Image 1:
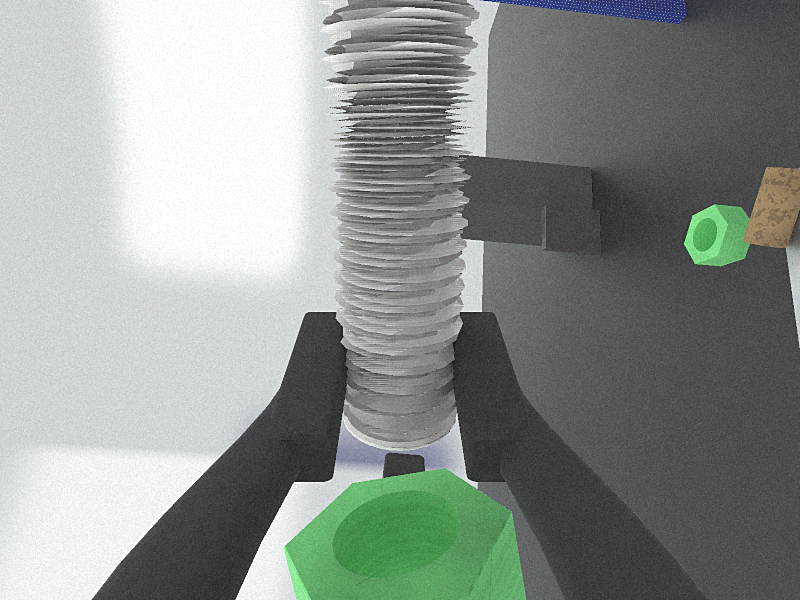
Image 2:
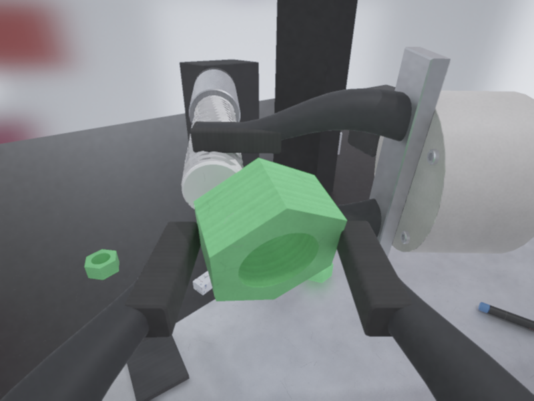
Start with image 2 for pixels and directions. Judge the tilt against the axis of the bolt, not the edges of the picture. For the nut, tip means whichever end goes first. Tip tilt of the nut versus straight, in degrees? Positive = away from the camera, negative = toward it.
-11°
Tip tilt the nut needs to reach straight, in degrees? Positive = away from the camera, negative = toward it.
+11°
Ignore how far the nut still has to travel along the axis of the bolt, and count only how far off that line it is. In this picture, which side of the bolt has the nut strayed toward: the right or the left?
It has strayed toward the right.
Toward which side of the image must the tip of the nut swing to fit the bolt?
Right
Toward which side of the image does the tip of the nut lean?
Left
